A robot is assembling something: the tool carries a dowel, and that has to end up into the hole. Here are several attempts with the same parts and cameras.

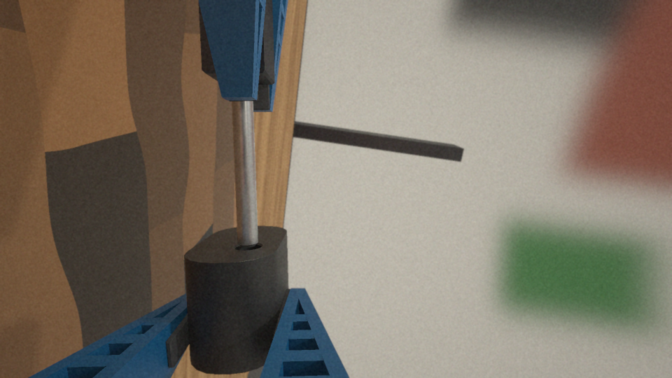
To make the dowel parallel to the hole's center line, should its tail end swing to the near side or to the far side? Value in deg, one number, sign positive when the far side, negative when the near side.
0
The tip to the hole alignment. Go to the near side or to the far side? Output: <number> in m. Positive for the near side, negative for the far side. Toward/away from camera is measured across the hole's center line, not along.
0.0000
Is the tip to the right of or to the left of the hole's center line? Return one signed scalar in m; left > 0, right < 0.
0.0000
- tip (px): [248, 245]

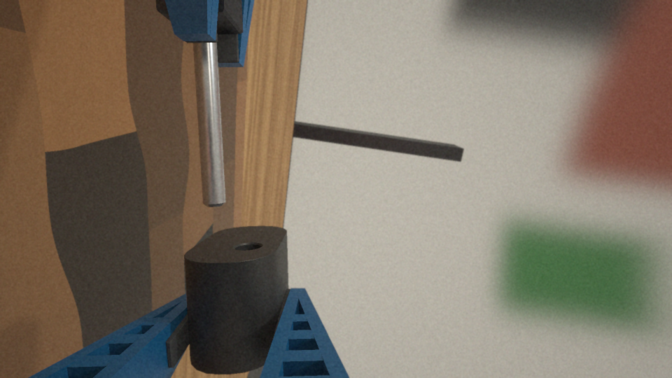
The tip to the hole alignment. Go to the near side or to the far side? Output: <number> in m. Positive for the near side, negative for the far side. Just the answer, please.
-0.0024
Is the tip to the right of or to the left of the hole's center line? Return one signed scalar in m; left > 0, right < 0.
0.0065
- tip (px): [214, 205]
